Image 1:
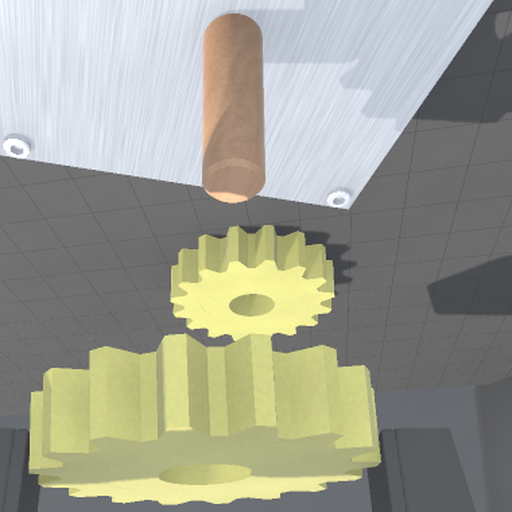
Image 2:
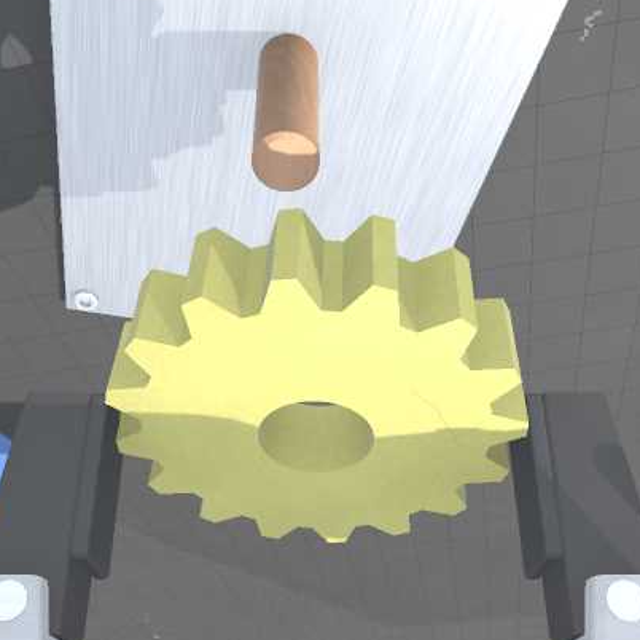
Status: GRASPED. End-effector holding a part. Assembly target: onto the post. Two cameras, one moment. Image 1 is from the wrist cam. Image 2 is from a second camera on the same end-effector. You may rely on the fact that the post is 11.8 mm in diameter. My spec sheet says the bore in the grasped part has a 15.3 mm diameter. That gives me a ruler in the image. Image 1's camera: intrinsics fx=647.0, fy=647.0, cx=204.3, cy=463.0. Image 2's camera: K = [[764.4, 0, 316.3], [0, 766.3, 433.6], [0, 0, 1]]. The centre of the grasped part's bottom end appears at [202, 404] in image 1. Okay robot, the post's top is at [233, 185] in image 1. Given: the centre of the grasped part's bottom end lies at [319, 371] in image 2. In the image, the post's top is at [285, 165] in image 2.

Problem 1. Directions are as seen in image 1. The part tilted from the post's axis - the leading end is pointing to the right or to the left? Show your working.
Leading end at [202, 404]
10 mm back along its center line: [205, 463]
If it were straight, that would be at [202, 463]
The difference has a component of 2.7 px to the right
At about 6.25 px/mm, that's 2.7 / 6.25 = 0.4 mm
Its rear end leans asin(0.4 / 10) = 2° that way, so its leading end points to the left
Final answer: Left
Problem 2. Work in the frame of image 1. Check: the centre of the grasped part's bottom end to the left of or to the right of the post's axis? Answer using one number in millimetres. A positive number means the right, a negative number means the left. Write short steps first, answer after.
Leading end at [202, 404], post at [233, 185]
Gap along the axis ≈ 44.1 mm
Pushed straight on, it lands at [204, 174]
Its miss has a component of 29.5 px to the left
Scale that way ≈ 5.46 px/mm
Offset = 29.5 / 5.46 = 5.4 mm
Final answer: -5.4
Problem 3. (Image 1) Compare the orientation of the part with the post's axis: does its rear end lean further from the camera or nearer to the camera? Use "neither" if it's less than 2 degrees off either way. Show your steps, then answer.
If it were straight, the part would be seen about 70° from end-on
It's seen about 71° from end-on
Its rear end leans 71 - 70 = 1° further from the camera, so its leading end points nearer to the camera
Final answer: neither
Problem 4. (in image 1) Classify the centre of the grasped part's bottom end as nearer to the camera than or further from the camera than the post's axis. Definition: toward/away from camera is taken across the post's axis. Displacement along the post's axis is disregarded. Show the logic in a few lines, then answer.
Image 1: leading end at [202, 404], post at [233, 185]
Image 2: leading end at [319, 371], post at [285, 165]
Let g be the gap along the axis, d the offset away from image 1's camera, and s the offset to the right in image 1
s ≈ -5.4 mm
In image 1 it looks 32.8 mm out along the axis: 0.79 g + 0.62 d + 0.02 s = 32.8
In image 2 it looks 27.0 mm out along the axis: 0.57 g - 0.82 d + 0.07 s = 27.0
Solving: g = 43.9 mm, d = -2.9 mm
Final answer: Nearer
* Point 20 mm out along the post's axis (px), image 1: [234, 281]
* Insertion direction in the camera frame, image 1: [0.01, -0.97, 0.26]
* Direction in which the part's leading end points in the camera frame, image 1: [-0.04, -0.97, 0.23]
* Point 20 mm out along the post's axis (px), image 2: [283, 242]
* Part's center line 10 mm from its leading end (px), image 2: [316, 427]
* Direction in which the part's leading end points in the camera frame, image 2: [0.04, -0.79, 0.61]
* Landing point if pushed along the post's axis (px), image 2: [317, 179]
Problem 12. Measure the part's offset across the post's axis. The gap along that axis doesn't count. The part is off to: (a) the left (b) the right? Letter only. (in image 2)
b
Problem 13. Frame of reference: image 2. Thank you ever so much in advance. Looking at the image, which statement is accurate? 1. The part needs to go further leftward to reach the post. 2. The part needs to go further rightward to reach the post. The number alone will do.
1
